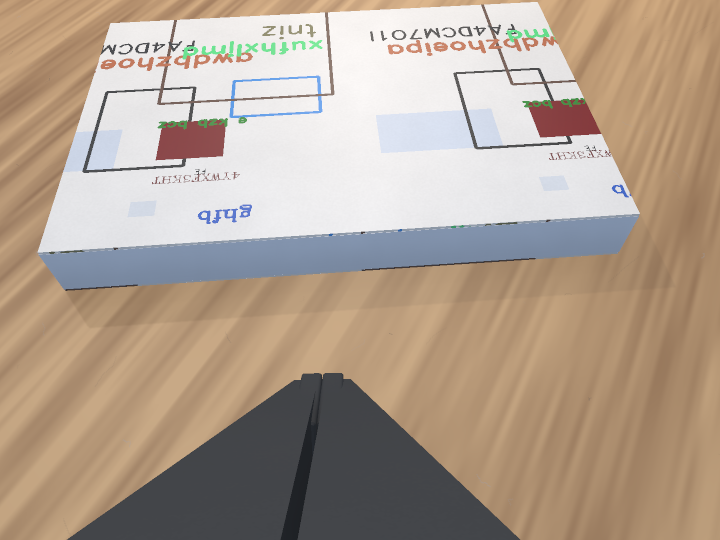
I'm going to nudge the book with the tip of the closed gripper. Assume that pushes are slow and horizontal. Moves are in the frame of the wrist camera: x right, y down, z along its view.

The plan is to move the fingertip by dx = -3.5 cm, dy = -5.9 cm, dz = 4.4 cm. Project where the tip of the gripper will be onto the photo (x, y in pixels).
(229, 195)

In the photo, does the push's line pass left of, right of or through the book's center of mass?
Left of it

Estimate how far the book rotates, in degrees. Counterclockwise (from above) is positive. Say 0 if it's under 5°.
-16
